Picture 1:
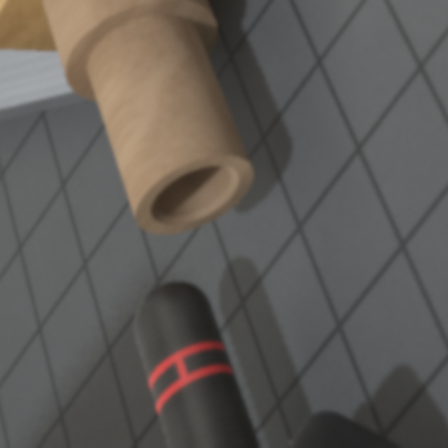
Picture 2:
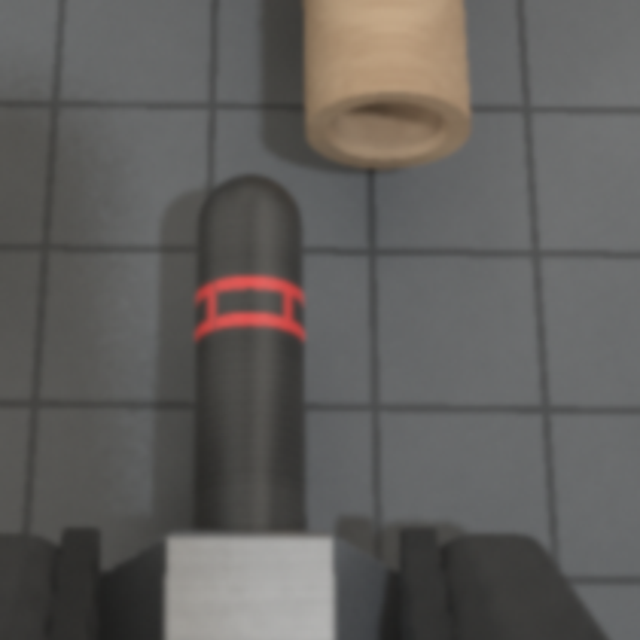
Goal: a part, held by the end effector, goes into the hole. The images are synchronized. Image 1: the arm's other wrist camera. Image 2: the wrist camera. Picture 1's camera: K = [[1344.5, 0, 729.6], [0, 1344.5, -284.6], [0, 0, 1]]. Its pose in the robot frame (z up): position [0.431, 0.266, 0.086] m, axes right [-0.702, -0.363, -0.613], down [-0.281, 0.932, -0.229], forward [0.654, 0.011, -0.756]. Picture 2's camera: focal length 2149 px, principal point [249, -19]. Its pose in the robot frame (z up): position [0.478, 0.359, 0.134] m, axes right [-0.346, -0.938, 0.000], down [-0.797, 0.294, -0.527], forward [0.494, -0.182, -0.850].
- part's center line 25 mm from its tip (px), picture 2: [249, 565]
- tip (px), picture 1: [163, 289]
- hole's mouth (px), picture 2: [388, 131]
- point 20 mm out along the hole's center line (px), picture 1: [264, 384]
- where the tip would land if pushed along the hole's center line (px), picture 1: [153, 260]
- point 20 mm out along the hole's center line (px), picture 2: [399, 425]
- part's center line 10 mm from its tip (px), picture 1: [194, 384]
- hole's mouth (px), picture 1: [195, 195]
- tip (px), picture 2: [249, 180]
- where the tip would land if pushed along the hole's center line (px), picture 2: [249, 134]
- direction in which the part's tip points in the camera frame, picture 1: [-0.53, -0.59, 0.61]
